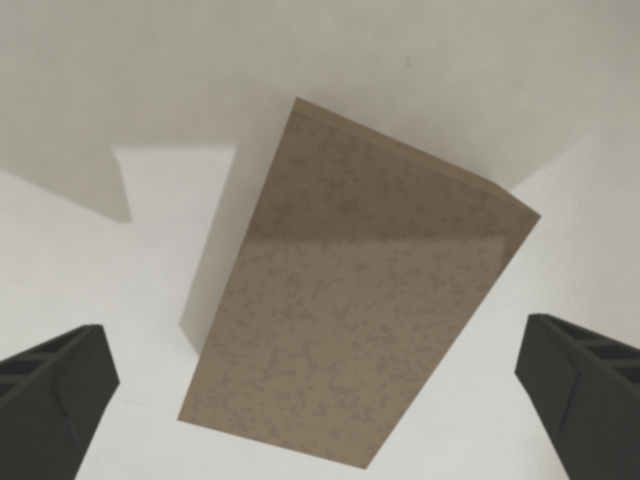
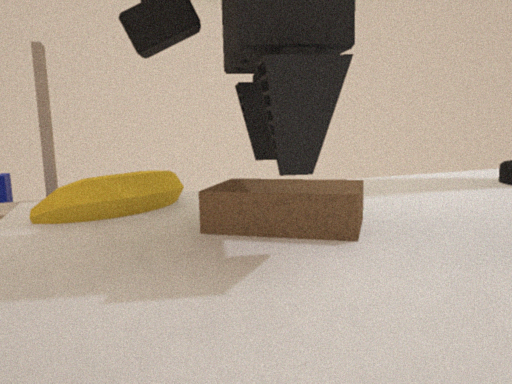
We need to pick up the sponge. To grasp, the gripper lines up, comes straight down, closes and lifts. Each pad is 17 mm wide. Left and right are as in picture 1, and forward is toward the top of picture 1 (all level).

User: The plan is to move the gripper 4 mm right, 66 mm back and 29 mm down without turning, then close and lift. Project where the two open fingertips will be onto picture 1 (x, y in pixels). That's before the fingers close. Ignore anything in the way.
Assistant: [200, 442] and [455, 435]

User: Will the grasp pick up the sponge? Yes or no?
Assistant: No

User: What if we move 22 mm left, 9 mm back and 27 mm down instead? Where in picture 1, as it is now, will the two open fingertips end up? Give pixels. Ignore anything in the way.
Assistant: [83, 316] and [396, 309]

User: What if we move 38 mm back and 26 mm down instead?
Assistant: [174, 390] and [457, 383]

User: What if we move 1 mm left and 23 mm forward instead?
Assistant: [82, 262] and [542, 251]
